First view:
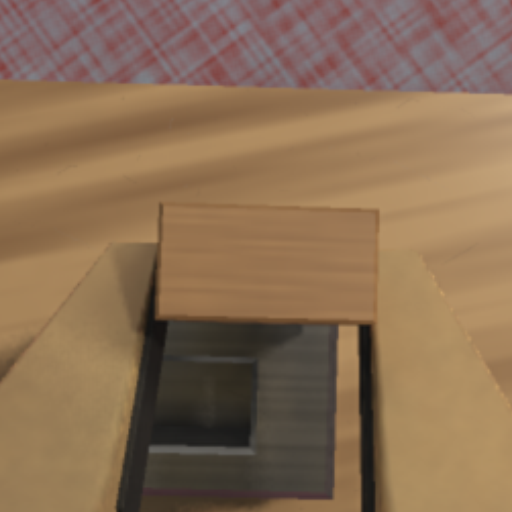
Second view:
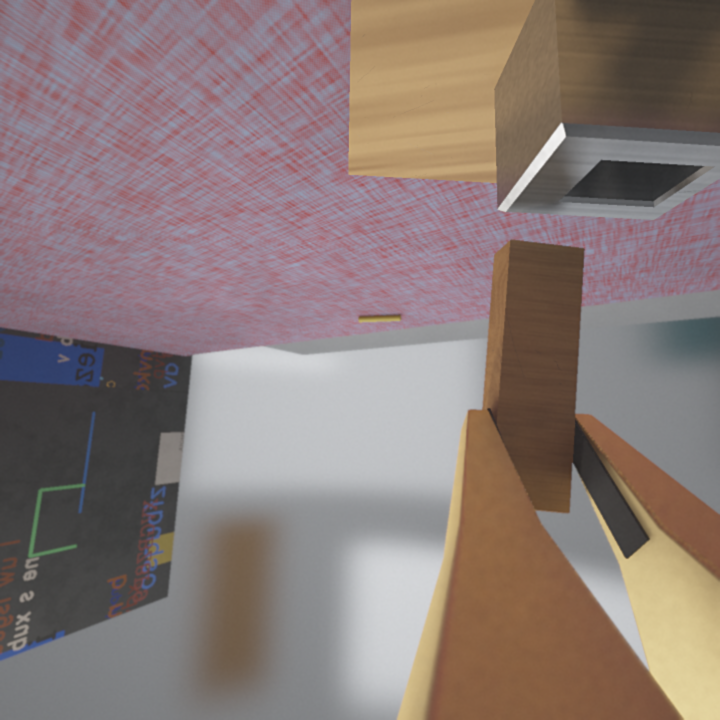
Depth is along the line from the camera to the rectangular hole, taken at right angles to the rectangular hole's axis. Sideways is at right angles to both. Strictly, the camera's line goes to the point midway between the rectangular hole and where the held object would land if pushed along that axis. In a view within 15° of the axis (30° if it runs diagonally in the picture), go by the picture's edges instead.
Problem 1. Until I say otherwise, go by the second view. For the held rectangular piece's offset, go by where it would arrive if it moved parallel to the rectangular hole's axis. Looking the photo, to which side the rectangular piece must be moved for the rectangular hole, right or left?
Right
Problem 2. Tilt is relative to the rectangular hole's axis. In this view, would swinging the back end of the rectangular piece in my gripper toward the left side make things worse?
Yes
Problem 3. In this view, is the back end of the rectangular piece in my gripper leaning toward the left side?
Yes
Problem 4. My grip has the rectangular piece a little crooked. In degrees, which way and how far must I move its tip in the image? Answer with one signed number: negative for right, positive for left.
6°
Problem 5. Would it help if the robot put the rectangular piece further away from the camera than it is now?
No
